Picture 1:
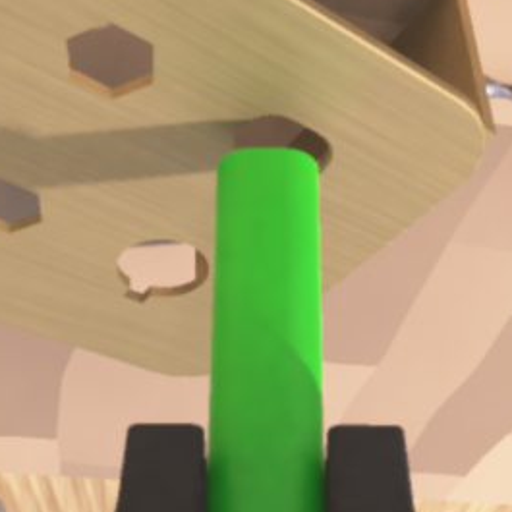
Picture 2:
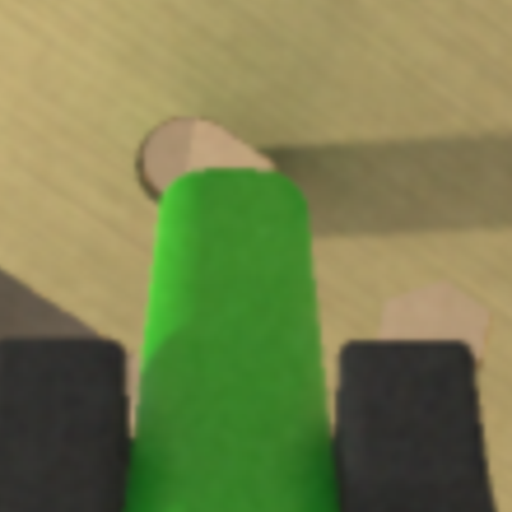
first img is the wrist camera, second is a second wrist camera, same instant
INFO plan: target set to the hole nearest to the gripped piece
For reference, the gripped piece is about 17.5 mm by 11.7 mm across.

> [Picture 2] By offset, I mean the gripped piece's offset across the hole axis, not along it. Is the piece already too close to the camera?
No

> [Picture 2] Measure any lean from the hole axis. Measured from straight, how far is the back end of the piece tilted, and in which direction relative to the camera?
5°, toward the camera

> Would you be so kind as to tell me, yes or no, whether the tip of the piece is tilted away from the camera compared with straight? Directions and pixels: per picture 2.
Yes

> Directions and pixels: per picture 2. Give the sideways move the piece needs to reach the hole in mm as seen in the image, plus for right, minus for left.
-3.1 mm

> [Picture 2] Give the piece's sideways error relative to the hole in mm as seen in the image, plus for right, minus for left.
+3.1 mm

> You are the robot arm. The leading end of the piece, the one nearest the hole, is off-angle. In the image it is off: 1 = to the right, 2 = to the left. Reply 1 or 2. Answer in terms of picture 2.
2

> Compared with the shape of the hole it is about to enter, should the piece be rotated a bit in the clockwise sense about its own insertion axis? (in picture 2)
Yes

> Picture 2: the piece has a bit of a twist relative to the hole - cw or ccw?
ccw
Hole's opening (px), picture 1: (282,149)
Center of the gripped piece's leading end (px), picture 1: (267,165)
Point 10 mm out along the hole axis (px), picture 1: (285,192)
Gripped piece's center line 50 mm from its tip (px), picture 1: (265,431)
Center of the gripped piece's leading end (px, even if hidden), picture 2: (233,212)
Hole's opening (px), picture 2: (210,180)
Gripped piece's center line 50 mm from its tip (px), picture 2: (232,412)
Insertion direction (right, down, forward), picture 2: [0.05, -0.48, 0.87]
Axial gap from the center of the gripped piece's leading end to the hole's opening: 5.2 mm
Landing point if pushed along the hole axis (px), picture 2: (235,193)
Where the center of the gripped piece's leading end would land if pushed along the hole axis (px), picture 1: (265,143)
